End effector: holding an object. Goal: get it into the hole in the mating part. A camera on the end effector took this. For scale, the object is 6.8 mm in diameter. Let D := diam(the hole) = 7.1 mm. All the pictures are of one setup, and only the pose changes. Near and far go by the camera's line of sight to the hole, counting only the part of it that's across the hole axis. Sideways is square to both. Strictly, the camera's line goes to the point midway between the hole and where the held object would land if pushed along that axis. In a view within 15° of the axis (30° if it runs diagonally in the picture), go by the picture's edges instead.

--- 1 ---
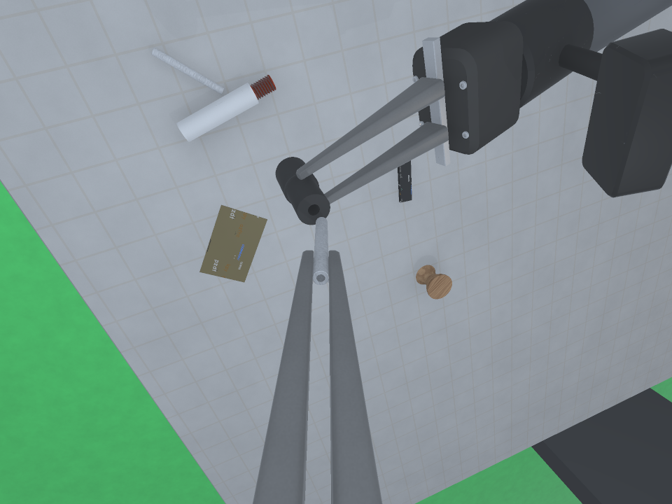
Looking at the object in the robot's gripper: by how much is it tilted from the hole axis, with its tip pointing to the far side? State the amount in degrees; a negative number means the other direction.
+18
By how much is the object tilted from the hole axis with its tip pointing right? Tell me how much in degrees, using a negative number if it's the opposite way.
+11
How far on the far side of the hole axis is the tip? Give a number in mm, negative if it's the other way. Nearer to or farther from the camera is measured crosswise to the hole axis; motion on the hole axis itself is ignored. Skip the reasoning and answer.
+7.7
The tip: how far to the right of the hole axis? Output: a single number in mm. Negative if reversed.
+0.2
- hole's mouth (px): [313, 210]
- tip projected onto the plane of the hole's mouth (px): [319, 219]
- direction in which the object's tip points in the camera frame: [-0.03, -0.44, 0.90]

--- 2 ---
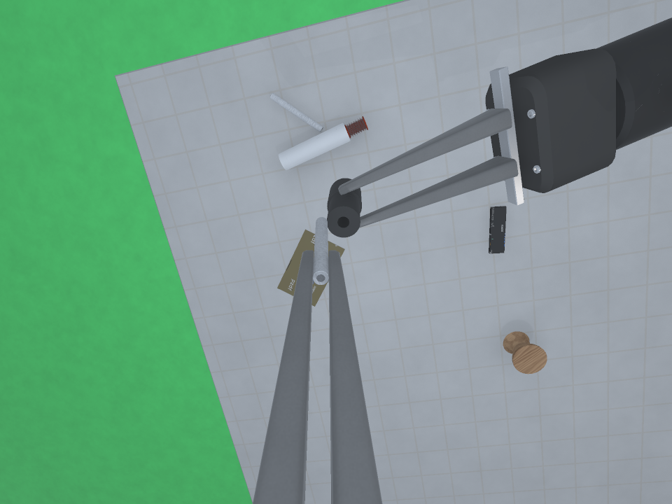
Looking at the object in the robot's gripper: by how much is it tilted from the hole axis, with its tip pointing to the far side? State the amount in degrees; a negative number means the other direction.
+2
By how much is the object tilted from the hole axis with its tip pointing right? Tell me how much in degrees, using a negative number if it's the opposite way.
-4
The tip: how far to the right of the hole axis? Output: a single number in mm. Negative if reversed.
-12.6
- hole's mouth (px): [343, 222]
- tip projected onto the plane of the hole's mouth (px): [322, 220]
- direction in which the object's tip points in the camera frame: [-0.03, -0.44, 0.90]

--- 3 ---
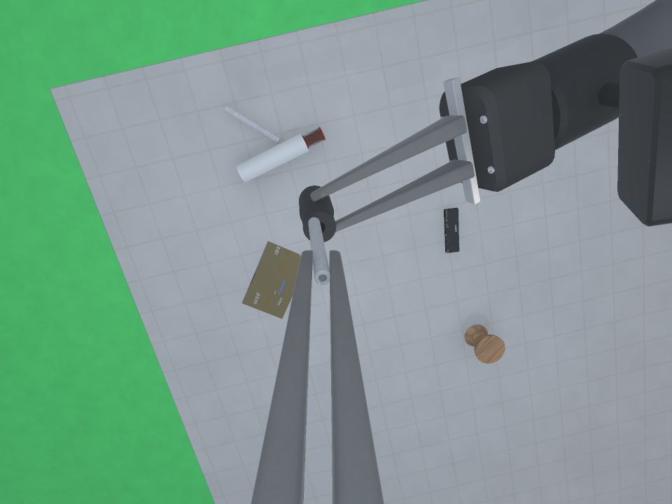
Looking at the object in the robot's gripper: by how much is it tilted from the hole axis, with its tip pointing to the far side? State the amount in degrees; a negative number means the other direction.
0
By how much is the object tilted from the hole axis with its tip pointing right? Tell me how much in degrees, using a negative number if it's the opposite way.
0
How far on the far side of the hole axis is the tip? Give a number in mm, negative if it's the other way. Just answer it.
-4.9
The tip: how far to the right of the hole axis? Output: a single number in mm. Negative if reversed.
-2.7
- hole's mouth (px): [319, 227]
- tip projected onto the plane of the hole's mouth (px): [313, 220]
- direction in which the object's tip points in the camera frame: [-0.11, -0.43, 0.89]

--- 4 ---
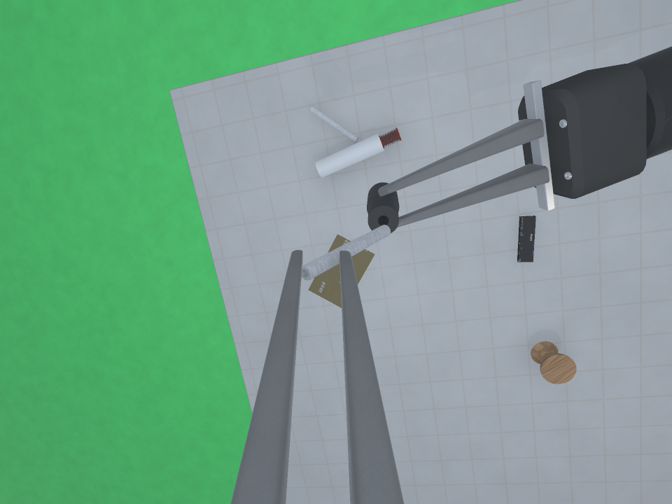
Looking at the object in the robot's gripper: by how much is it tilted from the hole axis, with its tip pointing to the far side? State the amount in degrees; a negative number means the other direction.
+5
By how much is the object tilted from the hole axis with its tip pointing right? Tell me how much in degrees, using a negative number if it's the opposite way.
+32
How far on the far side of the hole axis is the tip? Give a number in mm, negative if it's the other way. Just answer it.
-5.0
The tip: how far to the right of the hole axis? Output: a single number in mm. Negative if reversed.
+0.9
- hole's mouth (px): [383, 220]
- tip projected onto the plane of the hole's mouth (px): [384, 213]
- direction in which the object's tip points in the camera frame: [0.62, -0.33, 0.71]

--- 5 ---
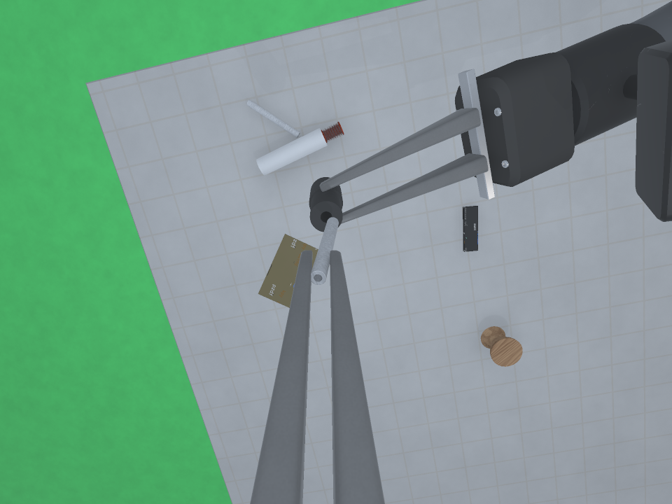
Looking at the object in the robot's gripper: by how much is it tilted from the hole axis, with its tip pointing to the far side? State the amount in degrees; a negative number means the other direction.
0
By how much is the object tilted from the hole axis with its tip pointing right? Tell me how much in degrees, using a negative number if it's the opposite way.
+7
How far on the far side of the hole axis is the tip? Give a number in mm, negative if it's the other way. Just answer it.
+0.3
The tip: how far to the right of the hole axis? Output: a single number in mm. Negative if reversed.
+3.8
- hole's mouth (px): [326, 217]
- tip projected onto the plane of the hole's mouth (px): [332, 217]
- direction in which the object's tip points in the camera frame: [0.09, -0.43, 0.90]

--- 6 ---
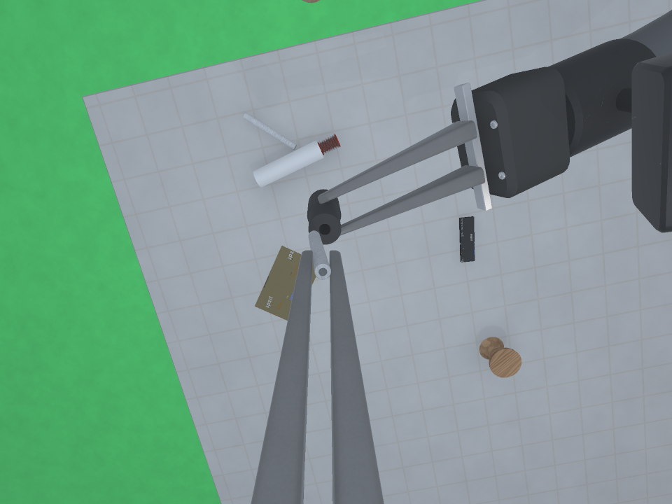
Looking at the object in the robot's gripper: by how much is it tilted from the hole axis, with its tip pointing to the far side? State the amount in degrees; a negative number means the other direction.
+8
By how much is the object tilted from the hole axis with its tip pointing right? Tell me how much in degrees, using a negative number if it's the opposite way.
-4
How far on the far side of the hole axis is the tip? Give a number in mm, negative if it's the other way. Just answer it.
+2.1
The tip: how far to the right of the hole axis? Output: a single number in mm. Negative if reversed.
-6.4
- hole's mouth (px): [324, 229]
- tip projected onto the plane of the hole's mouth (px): [314, 232]
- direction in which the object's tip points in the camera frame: [-0.11, -0.28, 0.95]

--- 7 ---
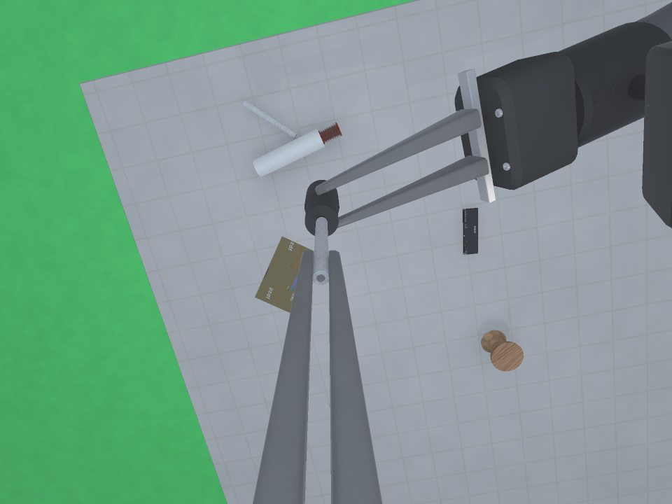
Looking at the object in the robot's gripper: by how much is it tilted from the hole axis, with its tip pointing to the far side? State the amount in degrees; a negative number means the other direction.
0
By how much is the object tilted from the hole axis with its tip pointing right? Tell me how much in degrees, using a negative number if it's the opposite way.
0
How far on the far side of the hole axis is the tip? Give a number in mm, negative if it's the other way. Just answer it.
0.0
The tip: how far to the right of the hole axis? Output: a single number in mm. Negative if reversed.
0.0
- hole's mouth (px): [321, 221]
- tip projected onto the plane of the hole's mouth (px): [321, 221]
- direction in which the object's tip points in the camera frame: [-0.03, -0.44, 0.90]
